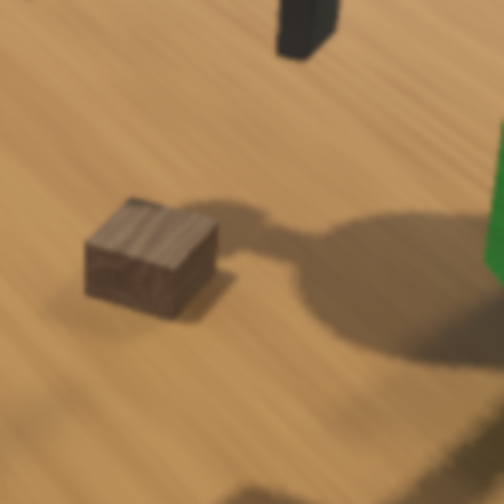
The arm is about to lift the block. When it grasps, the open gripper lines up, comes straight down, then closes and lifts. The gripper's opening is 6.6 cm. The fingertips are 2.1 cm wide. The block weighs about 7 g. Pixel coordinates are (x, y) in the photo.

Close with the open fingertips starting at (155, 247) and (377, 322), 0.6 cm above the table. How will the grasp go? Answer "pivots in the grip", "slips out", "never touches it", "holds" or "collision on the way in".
collision on the way in
